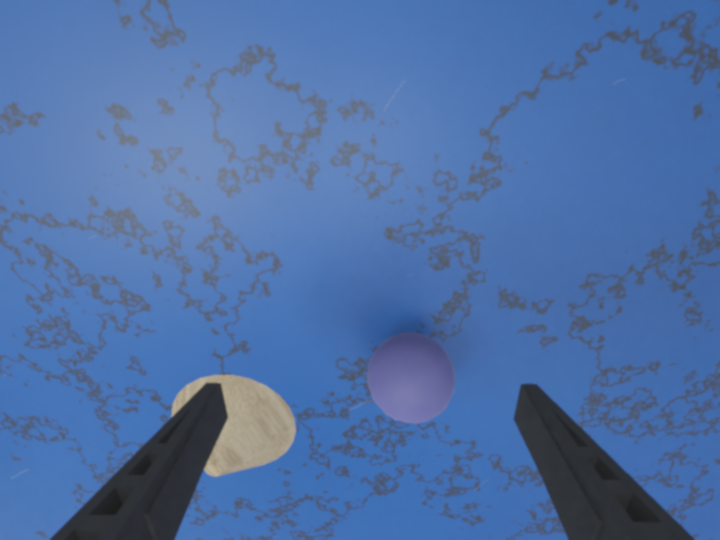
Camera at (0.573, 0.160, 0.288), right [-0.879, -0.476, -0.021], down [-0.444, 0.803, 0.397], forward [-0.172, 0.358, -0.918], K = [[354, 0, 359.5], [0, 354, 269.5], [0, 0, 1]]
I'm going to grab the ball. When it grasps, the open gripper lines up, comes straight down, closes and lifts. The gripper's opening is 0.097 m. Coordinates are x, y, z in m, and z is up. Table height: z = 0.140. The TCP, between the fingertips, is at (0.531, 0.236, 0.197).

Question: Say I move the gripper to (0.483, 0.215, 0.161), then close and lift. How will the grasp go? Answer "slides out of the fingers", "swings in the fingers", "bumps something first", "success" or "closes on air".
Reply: bumps something first

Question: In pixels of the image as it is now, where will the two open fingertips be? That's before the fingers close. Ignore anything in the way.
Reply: (376, 349) and (605, 349)

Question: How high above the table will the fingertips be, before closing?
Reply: 0.021 m

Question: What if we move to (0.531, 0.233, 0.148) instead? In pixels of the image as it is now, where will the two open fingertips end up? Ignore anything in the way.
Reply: (265, 319) and (478, 319)

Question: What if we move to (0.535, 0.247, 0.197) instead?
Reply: (201, 417) and (484, 418)

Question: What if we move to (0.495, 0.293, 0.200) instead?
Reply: (256, 534) and (499, 537)

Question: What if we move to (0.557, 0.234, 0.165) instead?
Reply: (192, 316) and (434, 315)

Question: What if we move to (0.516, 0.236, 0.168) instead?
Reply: (284, 362) and (518, 363)

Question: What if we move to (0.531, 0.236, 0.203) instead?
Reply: (217, 415) and (524, 416)
